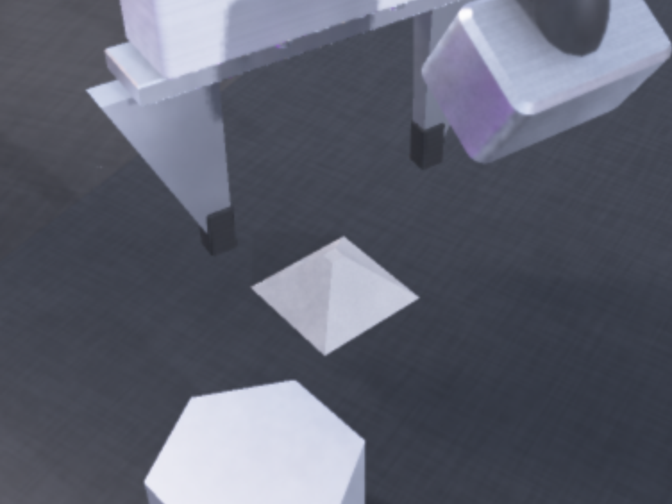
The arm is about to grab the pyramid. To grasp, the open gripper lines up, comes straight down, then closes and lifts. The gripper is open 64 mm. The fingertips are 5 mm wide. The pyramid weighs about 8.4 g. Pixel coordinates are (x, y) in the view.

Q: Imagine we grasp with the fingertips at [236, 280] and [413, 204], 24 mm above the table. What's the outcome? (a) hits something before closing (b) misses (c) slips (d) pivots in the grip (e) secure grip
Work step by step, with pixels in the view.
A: Way in: clear.
Between the pads: nothing. They close 8 mm short of it.
Answer: b
